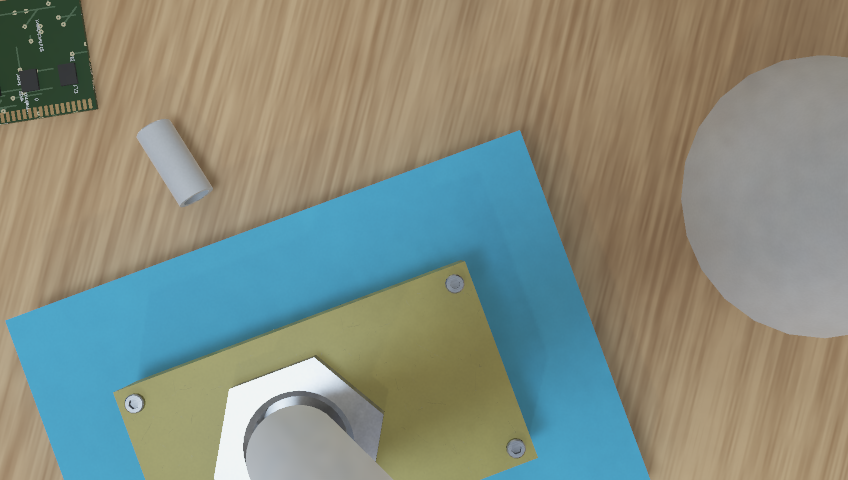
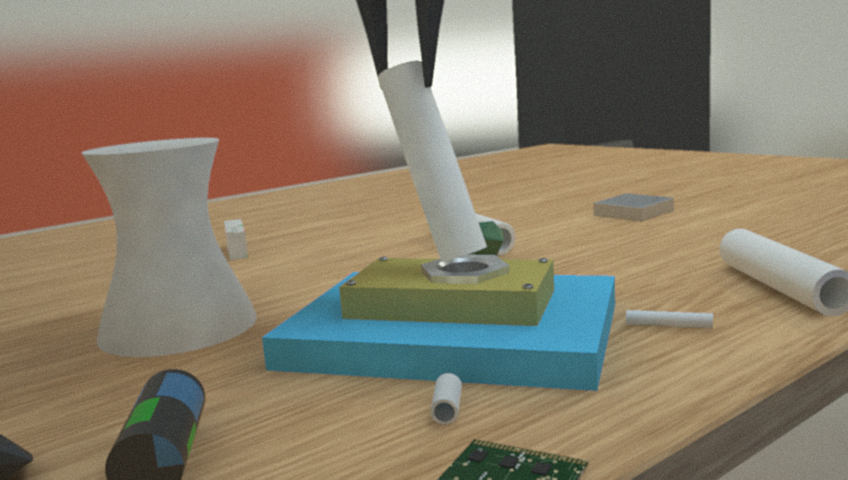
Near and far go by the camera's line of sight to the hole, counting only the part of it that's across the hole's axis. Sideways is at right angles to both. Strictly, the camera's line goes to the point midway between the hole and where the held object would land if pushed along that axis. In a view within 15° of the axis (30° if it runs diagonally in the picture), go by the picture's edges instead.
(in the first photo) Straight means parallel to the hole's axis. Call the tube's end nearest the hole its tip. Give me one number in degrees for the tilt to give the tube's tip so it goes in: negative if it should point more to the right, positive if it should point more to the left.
-16.7°
